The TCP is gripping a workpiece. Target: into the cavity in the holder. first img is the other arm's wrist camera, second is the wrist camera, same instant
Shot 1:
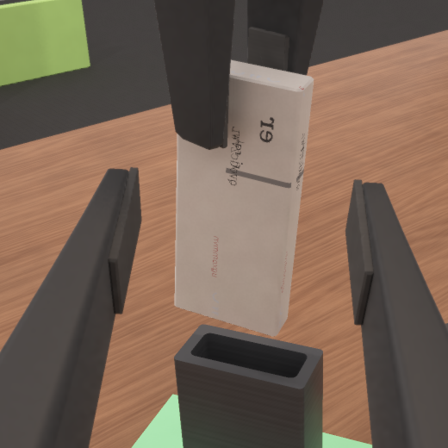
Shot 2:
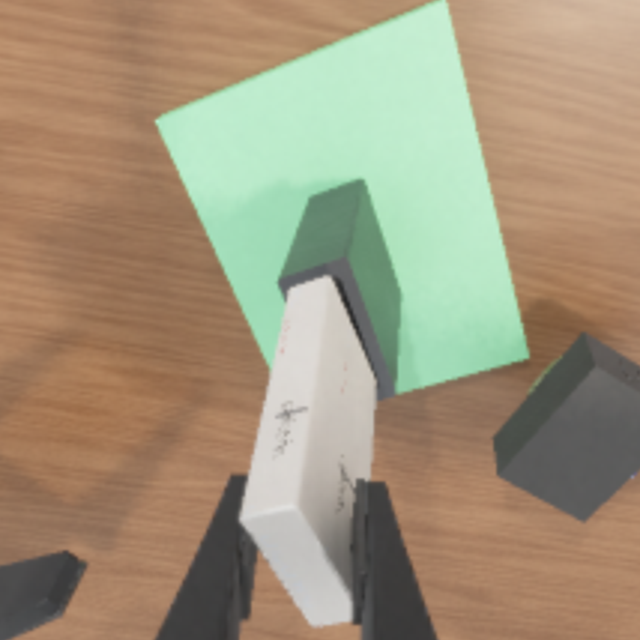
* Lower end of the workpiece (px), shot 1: [230, 312]
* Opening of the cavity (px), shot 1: [248, 354]
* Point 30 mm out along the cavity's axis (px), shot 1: [245, 281]
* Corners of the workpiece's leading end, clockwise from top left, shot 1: [189, 289], [286, 317], [274, 337], [175, 306]
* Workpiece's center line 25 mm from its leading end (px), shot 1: [234, 252]
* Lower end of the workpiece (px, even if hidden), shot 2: [334, 338]
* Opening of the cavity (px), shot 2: [339, 340]
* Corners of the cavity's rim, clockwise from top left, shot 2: [293, 288], [338, 273], [381, 388], [339, 399]
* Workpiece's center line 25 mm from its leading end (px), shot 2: [327, 390]
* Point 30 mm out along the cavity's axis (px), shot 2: [329, 389]
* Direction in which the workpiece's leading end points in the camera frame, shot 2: [0.07, -0.72, 0.69]
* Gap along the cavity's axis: 14.3 mm
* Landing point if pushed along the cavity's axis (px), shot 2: [338, 316]
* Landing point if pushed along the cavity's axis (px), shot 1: [232, 346]
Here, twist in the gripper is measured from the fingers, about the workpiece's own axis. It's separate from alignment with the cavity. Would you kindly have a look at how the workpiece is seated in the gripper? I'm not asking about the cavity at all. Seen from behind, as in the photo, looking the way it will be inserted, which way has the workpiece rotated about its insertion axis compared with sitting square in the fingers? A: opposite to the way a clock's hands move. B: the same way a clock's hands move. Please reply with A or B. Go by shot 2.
A
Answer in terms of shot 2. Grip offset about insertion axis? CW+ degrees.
-25°
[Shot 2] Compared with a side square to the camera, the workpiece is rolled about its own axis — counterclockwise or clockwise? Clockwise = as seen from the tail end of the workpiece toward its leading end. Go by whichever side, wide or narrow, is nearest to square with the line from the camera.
Counterclockwise
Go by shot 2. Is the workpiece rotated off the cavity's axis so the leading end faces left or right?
Left
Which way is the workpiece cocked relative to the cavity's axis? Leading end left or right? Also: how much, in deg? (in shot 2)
2 degrees left
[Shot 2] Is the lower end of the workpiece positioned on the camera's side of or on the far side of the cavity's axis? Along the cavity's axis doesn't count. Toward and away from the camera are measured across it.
Camera's side
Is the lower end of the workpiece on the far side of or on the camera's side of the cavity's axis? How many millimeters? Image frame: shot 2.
7.6 mm to the camera's side
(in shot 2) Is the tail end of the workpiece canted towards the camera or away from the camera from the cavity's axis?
Away
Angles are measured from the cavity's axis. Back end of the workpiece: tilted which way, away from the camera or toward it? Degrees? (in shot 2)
Away from the camera, 7°
